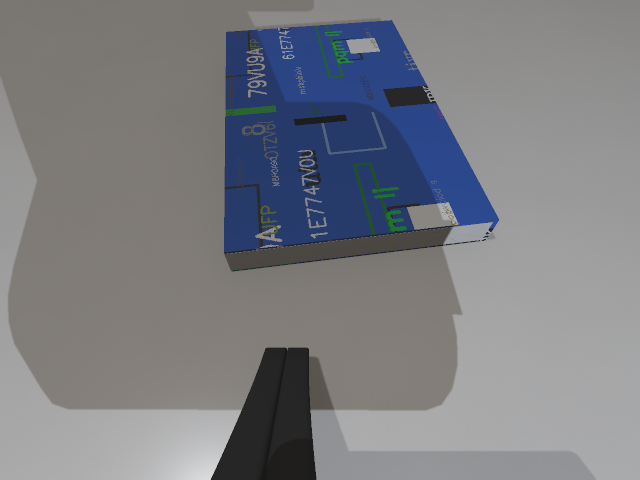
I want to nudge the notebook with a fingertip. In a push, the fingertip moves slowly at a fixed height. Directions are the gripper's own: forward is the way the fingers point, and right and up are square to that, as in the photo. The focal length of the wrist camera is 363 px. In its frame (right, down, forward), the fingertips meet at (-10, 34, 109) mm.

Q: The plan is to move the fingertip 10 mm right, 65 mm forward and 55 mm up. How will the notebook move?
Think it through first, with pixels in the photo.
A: The push goes from (287, 352) to (320, 156).
In the photo, it goes mostly up.
The center of mass is at (330, 116). Projected to the push's height, it's at (331, 112).
The push's line passes through the center of mass.
Pushing up, through the center of mass, slides it with almost no turn.
Answer: It slides along with almost no turn.
